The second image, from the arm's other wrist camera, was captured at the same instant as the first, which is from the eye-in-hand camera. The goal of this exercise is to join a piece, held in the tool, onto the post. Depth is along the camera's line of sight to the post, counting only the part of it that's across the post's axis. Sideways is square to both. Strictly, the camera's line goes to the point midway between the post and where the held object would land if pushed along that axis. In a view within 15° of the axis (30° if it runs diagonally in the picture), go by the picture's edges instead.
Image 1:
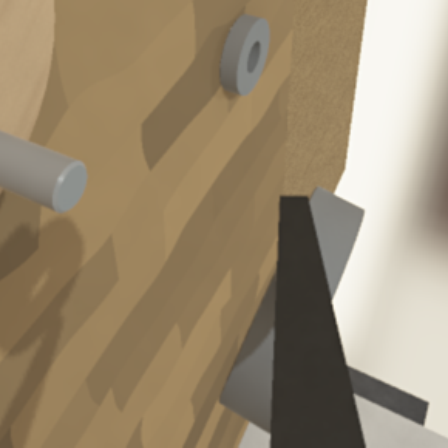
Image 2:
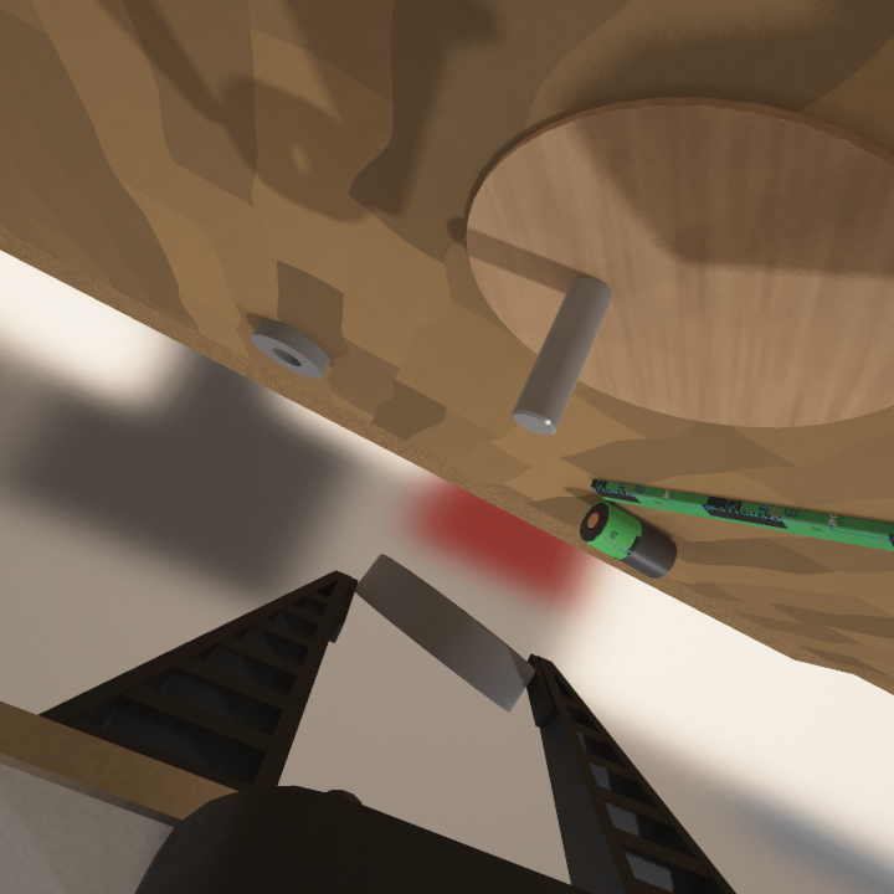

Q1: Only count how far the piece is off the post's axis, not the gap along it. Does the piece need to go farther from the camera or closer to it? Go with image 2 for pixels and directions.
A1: Farther from the camera, by 3.7 mm.
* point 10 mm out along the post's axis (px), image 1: x=110, y=203
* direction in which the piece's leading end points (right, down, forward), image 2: [0.59, -0.76, 0.26]

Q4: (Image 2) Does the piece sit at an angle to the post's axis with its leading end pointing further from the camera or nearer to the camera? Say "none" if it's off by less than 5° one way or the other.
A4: none
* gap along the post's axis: 48.1 mm
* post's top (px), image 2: x=532, y=424
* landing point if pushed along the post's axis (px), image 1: x=61, y=200
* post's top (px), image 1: x=72, y=188
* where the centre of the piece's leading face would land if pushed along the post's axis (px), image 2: x=538, y=421
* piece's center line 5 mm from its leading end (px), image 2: x=442, y=630
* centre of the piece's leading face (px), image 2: x=455, y=611
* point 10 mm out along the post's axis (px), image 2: x=516, y=460
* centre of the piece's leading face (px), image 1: x=270, y=288

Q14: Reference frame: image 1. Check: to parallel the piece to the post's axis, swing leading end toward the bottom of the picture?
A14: yes

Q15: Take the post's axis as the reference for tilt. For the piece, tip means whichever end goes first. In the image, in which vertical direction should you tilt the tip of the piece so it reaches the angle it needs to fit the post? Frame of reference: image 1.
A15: Down
